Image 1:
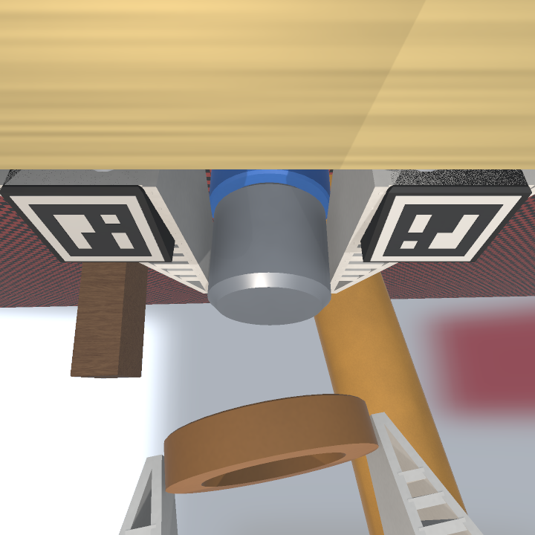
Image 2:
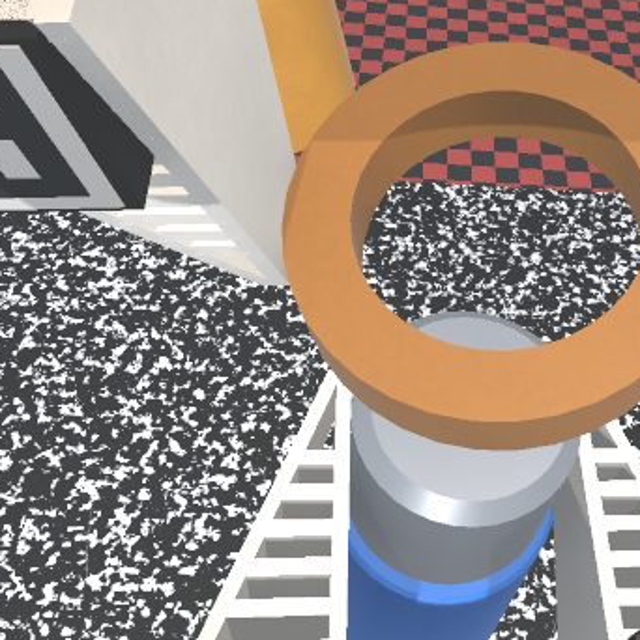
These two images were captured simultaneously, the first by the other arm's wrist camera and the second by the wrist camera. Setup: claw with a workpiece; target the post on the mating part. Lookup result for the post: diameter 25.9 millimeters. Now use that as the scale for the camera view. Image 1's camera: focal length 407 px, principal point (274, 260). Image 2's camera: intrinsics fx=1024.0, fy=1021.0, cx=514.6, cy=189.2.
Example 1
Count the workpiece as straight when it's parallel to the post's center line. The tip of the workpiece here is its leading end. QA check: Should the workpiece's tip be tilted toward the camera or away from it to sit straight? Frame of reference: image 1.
The tip should be tilted 5° toward the camera.

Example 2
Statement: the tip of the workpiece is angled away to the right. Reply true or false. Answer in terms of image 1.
false

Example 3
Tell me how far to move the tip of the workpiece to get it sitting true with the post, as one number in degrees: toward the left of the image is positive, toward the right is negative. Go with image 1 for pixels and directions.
-10°

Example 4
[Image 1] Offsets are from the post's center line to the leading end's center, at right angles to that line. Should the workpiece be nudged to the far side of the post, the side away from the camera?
No

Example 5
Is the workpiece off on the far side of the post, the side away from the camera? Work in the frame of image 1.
Yes
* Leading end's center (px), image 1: (267, 426)
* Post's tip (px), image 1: (269, 308)
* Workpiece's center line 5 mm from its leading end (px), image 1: (272, 453)
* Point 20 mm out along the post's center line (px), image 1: (268, 409)
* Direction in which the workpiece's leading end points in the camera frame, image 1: [-0.18, -0.82, 0.54]
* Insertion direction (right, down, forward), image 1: [0.00, -0.89, 0.46]
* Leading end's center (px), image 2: (502, 251)
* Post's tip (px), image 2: (471, 403)
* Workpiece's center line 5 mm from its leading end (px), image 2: (501, 226)
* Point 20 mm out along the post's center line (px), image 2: (499, 312)
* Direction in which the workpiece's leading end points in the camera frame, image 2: [0.01, 0.52, 0.85]
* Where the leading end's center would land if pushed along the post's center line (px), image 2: (471, 360)
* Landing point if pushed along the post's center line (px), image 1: (268, 317)

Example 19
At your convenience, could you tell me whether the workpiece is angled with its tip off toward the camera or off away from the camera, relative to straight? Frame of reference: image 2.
Away

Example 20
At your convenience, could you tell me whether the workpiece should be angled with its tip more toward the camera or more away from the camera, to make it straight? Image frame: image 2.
Toward
